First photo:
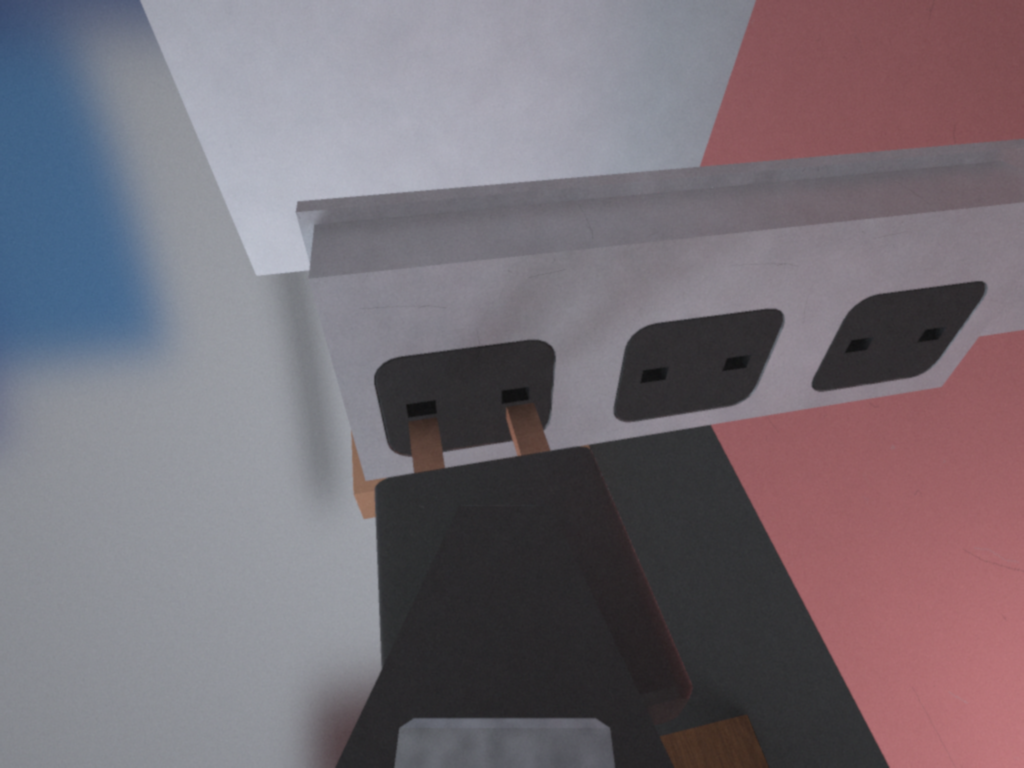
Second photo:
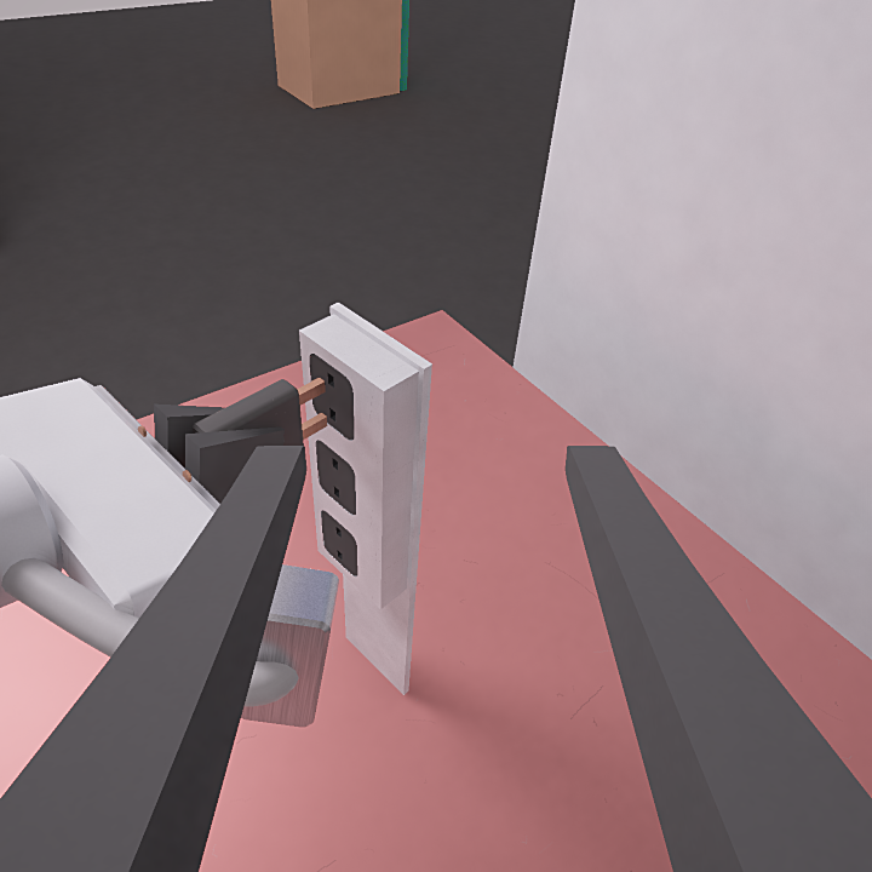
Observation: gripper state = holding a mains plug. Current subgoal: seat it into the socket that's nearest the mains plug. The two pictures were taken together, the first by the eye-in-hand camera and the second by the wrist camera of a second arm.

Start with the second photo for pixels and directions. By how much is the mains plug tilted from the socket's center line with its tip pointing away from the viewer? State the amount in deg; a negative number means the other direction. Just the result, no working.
0
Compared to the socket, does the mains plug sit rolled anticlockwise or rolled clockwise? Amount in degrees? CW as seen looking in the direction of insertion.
0°
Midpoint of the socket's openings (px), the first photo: [469, 402]
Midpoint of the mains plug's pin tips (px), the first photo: [472, 416]
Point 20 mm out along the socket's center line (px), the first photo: [484, 469]
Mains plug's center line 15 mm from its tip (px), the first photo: [483, 468]
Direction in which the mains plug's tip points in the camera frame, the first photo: [-0.21, -0.66, 0.72]
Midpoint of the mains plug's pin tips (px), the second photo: [324, 401]
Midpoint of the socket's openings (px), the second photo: [331, 398]
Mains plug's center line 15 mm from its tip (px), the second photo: [299, 415]
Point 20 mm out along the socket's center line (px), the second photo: [298, 416]
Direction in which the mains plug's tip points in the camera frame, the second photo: [0.70, -0.46, 0.55]
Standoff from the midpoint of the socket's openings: 4.7 mm
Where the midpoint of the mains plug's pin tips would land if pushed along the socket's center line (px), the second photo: [331, 397]
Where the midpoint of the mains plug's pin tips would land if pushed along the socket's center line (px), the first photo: [468, 402]
